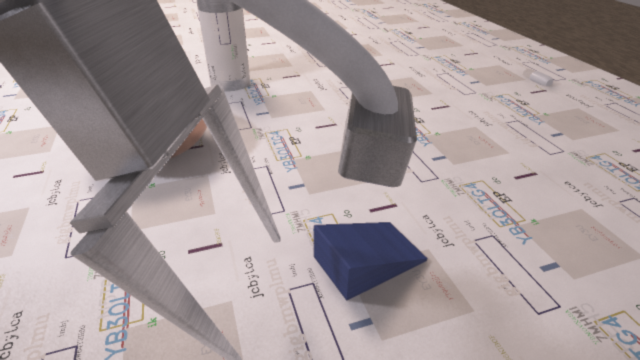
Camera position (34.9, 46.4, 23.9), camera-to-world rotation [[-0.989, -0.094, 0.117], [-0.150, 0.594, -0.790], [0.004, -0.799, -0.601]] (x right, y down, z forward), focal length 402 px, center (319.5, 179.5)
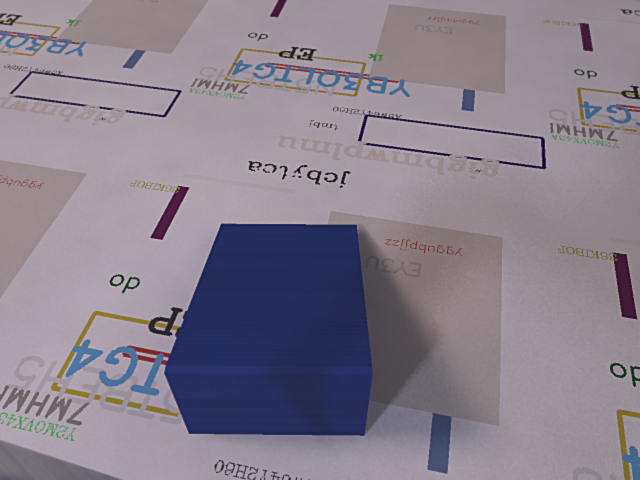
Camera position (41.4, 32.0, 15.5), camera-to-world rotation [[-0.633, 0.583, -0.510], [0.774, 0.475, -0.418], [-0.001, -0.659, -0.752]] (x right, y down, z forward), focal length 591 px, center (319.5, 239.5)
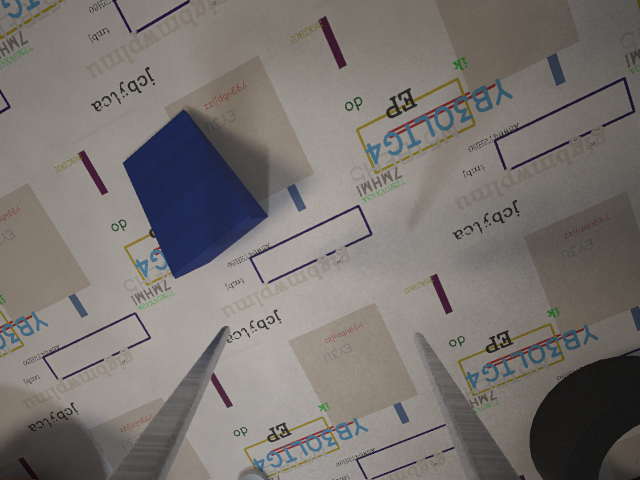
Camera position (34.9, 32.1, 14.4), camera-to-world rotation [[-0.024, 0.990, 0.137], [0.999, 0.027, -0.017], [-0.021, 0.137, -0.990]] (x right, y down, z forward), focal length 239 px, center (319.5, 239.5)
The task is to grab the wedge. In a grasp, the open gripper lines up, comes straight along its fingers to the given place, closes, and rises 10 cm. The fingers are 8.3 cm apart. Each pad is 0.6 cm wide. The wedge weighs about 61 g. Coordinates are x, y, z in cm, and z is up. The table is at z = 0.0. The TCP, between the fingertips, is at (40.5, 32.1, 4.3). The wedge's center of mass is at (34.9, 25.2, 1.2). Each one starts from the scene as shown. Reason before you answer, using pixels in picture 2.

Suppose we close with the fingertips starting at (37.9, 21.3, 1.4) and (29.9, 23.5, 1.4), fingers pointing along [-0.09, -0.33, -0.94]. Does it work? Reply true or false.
Open fingertips: (109, 318) and (342, 199)
Their height above the table: 1.4 cm
Way in: clear.
The fingers overlap it by 0.5 cm from their tips.
They meet a corner or a slope.
That's too steep for friction to hold.
Answer: false

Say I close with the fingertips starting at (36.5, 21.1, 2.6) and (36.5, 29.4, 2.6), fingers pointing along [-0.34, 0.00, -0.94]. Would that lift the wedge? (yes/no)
Open fingertips: (134, 256) and (370, 436)
Their height above the table: 2.6 cm
Way in: clear.
The fingers overlap it by 0.9 cm from their tips.
They meet a corner or a slope.
That's too steep for friction to hold.
Answer: no
